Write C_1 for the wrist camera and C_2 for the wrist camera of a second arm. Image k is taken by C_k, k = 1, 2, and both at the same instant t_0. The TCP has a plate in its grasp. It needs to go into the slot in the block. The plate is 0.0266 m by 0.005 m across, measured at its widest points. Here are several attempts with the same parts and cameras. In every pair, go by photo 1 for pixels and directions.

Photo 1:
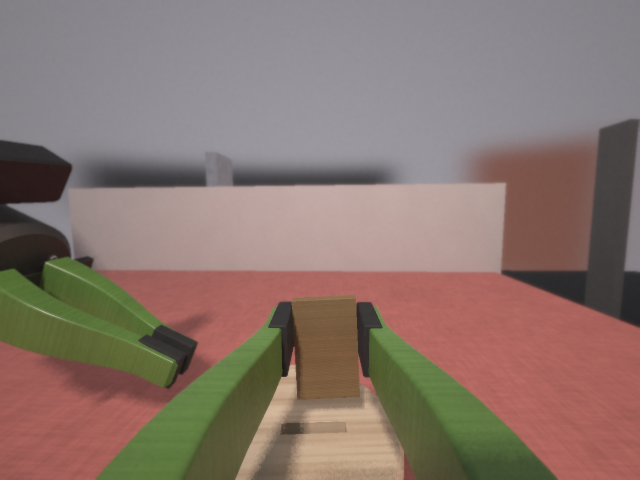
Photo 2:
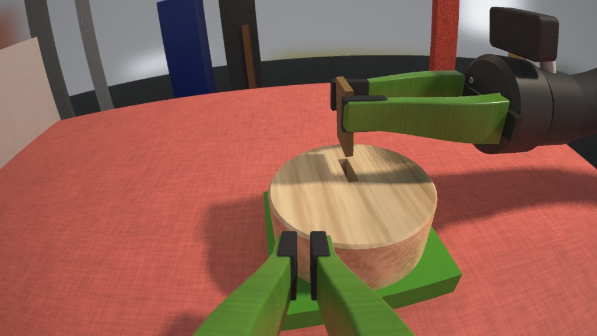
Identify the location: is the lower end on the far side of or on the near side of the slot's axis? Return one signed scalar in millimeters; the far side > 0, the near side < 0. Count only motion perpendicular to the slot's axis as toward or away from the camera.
0.8
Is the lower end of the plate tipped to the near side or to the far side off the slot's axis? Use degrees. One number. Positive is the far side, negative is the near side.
-1
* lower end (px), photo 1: (328, 395)

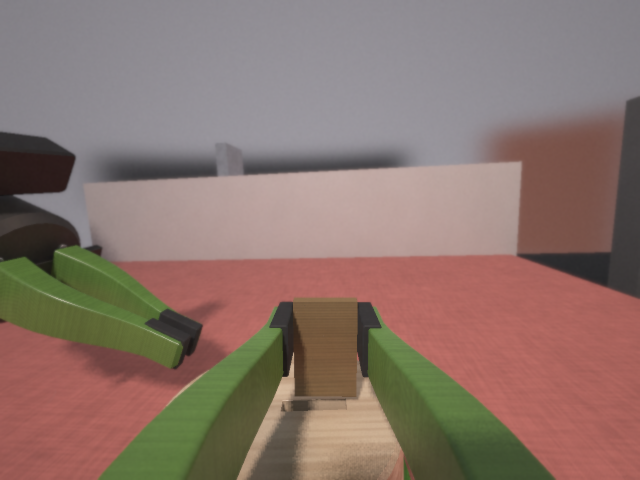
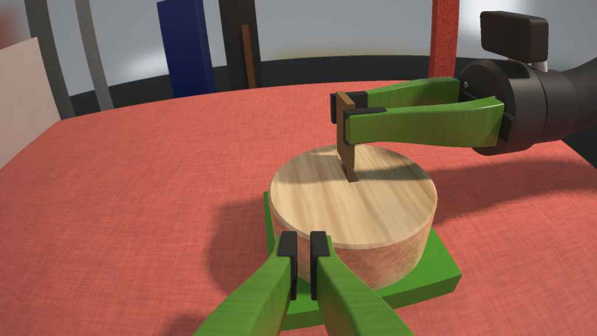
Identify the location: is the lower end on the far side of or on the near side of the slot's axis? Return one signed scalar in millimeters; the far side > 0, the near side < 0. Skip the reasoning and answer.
0.4
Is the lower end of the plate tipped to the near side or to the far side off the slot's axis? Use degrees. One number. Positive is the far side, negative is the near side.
0
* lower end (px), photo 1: (325, 393)
